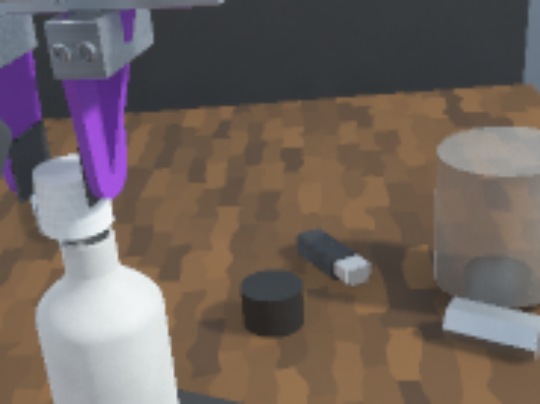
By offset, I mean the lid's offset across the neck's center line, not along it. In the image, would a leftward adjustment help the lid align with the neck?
No

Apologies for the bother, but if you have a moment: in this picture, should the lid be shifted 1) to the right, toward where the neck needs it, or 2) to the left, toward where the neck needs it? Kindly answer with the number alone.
1
